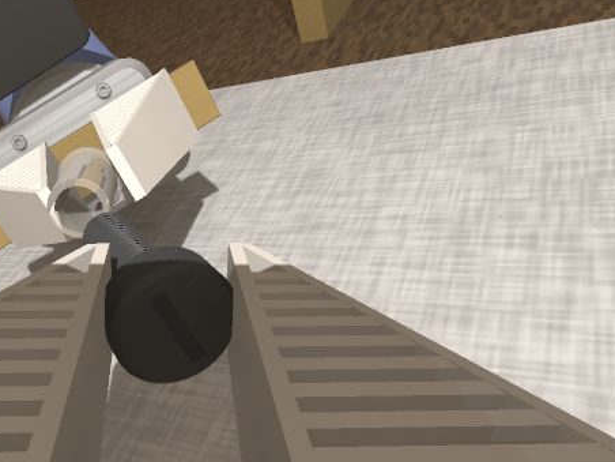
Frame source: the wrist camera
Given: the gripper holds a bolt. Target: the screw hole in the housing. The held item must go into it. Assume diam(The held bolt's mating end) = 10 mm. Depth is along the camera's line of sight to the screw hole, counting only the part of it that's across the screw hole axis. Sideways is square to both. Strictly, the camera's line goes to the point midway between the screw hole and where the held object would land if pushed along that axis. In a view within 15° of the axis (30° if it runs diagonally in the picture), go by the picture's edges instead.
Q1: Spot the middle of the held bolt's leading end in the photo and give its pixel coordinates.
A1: [107, 235]

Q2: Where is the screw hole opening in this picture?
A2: [78, 209]

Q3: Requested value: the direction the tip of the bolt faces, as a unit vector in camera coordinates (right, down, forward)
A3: [-0.37, -0.42, 0.83]

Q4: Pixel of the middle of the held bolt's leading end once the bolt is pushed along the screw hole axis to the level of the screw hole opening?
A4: [116, 196]

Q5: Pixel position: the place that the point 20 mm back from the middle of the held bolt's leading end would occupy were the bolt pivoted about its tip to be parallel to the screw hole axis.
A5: [96, 278]

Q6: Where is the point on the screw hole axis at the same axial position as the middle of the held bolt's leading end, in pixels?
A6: [62, 251]

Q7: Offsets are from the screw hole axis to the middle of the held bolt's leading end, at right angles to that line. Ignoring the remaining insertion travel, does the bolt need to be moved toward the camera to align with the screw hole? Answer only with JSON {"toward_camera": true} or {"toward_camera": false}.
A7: {"toward_camera": false}

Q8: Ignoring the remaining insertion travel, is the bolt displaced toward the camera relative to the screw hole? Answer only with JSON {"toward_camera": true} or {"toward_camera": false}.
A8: {"toward_camera": true}

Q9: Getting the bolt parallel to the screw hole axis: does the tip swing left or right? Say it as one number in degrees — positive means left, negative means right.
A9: -18

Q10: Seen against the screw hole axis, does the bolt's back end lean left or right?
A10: Right

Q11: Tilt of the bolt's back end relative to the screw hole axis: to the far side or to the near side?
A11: Near side

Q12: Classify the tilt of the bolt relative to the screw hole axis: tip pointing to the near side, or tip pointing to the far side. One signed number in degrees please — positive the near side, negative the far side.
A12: -8
